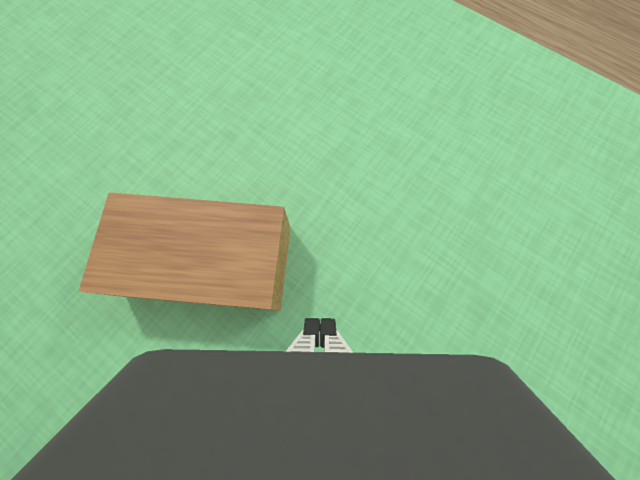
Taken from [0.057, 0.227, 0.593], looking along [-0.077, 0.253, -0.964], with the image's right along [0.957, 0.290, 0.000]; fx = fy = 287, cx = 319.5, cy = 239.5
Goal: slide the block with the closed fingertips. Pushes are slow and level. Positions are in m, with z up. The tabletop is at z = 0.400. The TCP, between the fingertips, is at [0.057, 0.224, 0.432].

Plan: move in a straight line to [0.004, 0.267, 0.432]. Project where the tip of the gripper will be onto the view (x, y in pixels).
[255, 224]

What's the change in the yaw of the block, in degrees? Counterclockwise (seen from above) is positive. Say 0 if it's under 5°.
19

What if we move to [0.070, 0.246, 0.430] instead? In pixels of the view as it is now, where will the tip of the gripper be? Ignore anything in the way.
[351, 292]

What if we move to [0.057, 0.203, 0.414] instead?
[309, 360]
